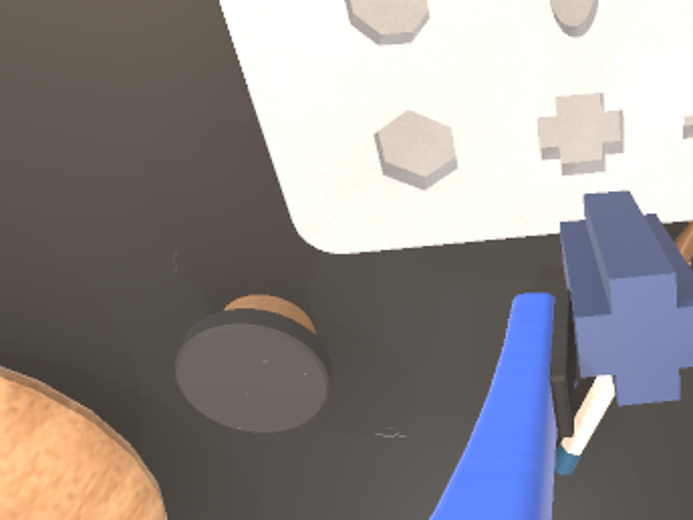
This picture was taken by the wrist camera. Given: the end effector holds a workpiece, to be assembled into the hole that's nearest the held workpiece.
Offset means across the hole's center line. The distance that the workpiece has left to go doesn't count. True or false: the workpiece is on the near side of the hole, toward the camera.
True
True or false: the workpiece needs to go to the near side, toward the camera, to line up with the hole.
False
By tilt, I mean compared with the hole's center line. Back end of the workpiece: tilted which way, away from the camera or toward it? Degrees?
Toward the camera, 17.8°
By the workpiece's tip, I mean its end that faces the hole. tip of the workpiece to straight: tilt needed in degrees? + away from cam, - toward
-17.8°
